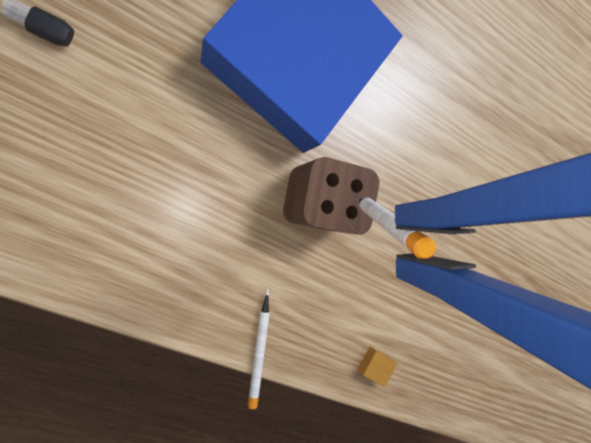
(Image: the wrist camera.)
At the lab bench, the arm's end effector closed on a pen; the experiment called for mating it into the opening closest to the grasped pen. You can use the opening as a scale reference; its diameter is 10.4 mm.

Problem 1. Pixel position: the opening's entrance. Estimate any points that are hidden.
[327, 206]
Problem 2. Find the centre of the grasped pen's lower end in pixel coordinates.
[358, 198]
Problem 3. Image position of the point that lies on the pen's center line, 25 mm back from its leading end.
[369, 206]
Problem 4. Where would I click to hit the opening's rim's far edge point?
[334, 206]
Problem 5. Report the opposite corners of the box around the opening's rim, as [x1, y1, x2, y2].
[321, 199, 333, 213]
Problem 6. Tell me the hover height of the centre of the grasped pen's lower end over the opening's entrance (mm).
39
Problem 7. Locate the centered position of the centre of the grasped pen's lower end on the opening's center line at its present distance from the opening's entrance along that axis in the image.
[352, 206]
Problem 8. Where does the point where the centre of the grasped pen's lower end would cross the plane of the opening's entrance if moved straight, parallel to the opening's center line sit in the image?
[333, 200]
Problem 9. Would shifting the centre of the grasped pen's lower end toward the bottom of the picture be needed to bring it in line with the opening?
yes
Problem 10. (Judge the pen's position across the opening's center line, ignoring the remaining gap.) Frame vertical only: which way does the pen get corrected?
Toward the bottom
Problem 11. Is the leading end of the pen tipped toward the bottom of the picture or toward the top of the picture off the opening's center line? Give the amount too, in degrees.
11° up
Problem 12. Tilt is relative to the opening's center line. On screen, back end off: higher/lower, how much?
Lower, 11°
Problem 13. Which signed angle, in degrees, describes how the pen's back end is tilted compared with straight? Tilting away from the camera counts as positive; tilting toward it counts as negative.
-15°
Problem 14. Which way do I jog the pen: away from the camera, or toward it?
toward
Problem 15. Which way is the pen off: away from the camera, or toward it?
away
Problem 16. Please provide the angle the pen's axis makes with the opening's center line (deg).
19
